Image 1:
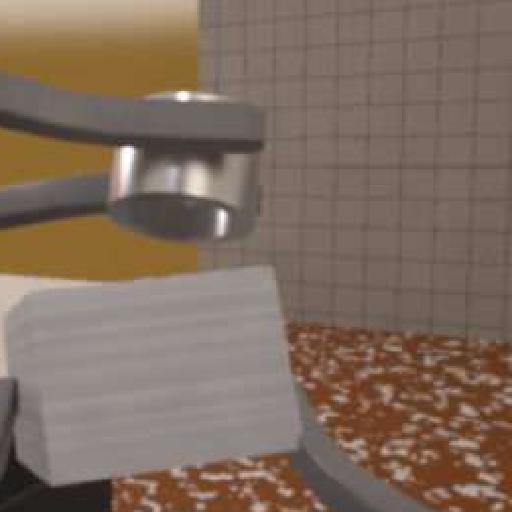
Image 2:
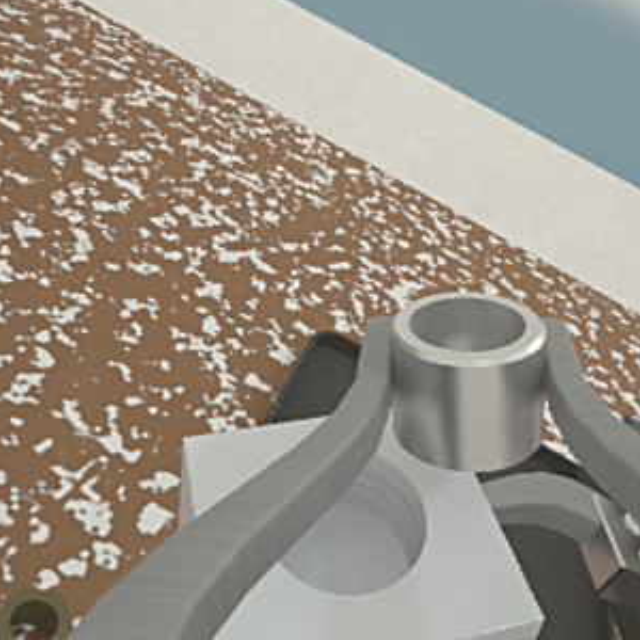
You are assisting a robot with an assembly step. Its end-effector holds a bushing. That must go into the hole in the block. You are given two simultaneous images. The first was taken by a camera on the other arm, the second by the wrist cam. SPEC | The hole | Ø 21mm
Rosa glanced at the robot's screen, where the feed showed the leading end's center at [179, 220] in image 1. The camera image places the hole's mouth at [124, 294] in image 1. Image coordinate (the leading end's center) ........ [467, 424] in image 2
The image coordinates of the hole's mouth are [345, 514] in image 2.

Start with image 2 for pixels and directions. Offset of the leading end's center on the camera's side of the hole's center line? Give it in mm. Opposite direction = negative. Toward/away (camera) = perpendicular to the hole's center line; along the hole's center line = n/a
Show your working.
Image 2: leading end at [467, 424], hole at [345, 514]
Image 1: leading end at [179, 220], hole at [124, 294]
Let g be the gap along the axis, d the offset away from image 2's camera, and s the offset to the right in image 2
s ≈ 12.5 mm
In image 2 it looks 14.0 mm out along the axis: 0.6 g + 0.8 d - 0.07 s = 14.0
In image 1 it looks 9.0 mm out along the axis: 1.0 g + 0.02 d + 0.08 s = 9.0
Solving: g = 7.7 mm, d = 12.8 mm
Answer: -12.8
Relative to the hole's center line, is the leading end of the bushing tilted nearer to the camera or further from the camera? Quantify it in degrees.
Nearer, 13°
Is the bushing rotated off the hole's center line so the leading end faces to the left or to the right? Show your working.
Leading end at [467, 424]
10 mm back along its center line: [467, 356]
If it were straight, that would be at [482, 369]
The difference has a component of 17.7 px to the left
At about 7.88 px/mm, that's 17.7 / 7.88 = 2.2 mm
Its rear end leans asin(2.2 / 10) = 13° that way, so its leading end points to the right
Answer: Right
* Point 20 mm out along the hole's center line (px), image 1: [106, 171]
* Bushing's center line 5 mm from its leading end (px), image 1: [183, 186]
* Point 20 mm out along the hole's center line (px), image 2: [367, 402]
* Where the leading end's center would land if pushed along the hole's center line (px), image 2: [456, 463]
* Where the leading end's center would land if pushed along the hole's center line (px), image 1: [188, 275]
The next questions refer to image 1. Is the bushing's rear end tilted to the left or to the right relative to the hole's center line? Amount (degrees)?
Right, 15°
